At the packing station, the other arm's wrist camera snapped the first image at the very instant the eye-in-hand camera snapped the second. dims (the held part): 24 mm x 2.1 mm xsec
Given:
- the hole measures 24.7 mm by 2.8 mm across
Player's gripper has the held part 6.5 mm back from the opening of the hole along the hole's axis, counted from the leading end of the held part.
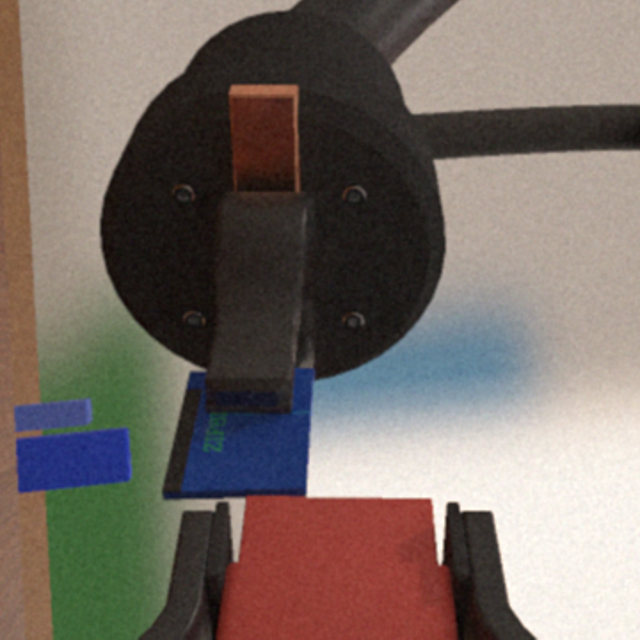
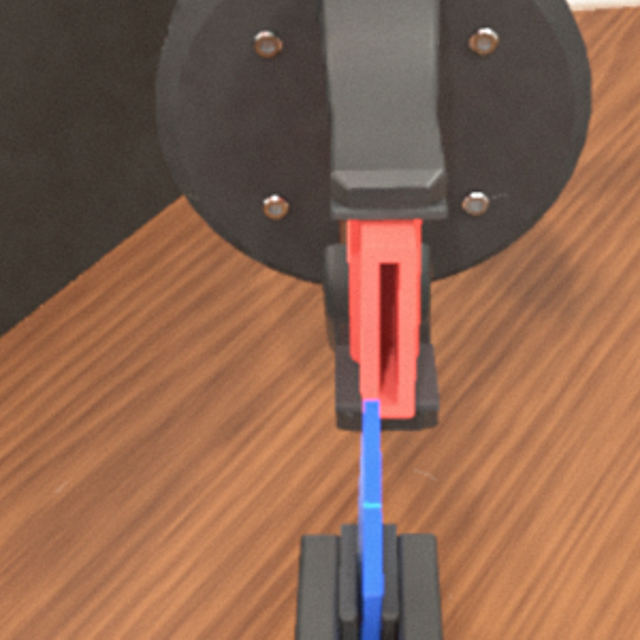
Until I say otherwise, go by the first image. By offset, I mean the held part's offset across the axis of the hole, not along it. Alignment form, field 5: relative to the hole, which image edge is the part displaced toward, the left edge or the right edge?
Left edge
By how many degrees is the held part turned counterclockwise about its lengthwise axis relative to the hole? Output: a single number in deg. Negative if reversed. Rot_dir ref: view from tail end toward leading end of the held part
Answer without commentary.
-2.5
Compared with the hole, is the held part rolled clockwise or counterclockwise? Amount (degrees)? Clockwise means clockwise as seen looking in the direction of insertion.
clockwise, 2.5 degrees
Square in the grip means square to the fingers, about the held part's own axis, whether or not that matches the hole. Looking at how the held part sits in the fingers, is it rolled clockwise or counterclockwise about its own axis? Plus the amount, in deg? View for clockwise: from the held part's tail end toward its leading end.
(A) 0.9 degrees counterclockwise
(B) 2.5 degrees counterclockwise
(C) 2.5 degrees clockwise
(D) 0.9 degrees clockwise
C
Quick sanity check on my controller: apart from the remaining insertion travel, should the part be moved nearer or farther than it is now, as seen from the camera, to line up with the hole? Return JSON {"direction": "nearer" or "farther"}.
{"direction": "nearer"}
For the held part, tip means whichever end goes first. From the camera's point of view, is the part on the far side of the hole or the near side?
The far side
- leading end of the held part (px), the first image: (234, 495)
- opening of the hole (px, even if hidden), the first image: (339, 513)
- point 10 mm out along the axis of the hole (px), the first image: (339, 467)
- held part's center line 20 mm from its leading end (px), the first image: (245, 414)
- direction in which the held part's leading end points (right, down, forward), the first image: [-0.01, 0.49, -0.87]
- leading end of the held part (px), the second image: (367, 465)
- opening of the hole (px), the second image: (388, 336)
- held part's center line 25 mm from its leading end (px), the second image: (368, 615)
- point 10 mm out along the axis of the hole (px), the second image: (391, 384)
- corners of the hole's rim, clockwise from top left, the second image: (378, 262), (399, 262), (398, 404), (378, 405)
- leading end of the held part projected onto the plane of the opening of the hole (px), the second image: (366, 432)
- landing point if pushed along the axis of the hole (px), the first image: (229, 526)
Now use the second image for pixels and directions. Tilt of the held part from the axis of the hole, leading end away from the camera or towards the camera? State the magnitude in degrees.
away, 0.1 degrees
